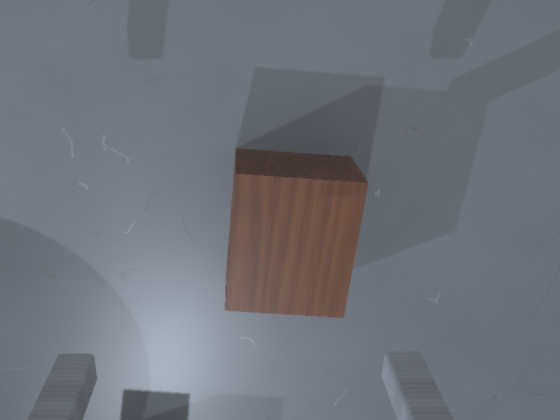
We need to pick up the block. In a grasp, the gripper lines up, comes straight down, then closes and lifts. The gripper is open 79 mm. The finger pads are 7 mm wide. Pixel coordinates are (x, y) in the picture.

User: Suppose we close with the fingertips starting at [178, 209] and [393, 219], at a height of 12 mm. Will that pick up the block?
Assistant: Yes
